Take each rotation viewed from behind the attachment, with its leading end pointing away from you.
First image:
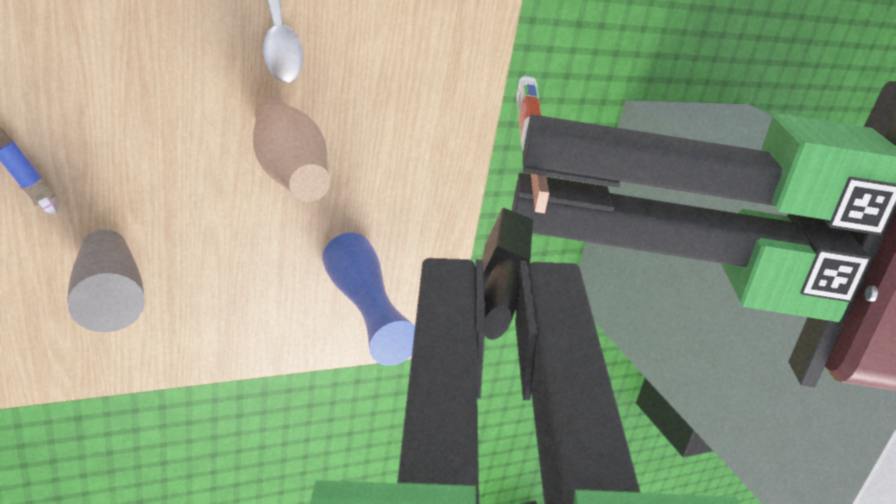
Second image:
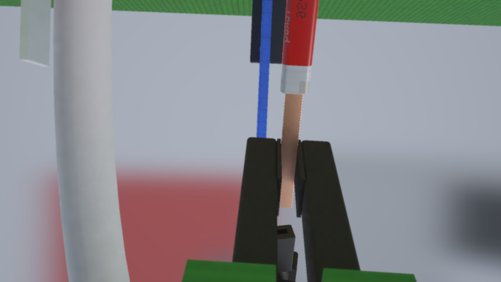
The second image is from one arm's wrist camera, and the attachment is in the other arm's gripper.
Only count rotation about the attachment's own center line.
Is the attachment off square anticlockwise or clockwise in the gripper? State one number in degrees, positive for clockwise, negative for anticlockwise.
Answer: 19
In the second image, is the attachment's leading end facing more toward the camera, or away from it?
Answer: Toward
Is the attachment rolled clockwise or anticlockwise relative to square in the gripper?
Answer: Clockwise
